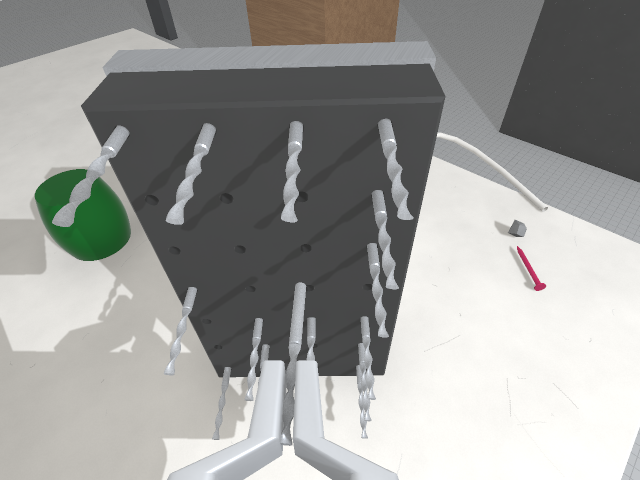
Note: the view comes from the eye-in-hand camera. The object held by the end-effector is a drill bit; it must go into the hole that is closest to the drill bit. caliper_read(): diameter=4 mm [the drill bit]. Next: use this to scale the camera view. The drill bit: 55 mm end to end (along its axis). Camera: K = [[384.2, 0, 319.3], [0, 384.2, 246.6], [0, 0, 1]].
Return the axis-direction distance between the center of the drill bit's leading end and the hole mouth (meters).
0.0209
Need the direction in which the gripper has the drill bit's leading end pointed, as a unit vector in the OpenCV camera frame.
[0.04, -0.73, 0.69]
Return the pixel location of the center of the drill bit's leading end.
(300, 285)
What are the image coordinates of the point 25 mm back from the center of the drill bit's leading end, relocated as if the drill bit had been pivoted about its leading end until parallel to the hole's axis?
(298, 346)
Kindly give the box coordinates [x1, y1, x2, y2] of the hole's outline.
[299, 244, 311, 252]
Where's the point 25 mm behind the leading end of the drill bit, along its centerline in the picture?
(294, 346)
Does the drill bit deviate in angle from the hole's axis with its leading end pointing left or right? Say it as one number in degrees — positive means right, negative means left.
3
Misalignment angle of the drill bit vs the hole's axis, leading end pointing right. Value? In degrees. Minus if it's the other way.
3
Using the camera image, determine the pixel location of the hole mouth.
(305, 248)
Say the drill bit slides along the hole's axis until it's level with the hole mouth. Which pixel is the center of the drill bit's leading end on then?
(302, 243)
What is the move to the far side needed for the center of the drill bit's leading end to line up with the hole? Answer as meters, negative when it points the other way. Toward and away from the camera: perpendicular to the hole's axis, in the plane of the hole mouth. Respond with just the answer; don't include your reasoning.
0.0025
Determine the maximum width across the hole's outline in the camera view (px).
12
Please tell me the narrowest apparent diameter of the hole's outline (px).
8
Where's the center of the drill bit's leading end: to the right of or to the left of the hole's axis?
left
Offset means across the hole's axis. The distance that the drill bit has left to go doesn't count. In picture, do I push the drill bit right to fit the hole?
Yes
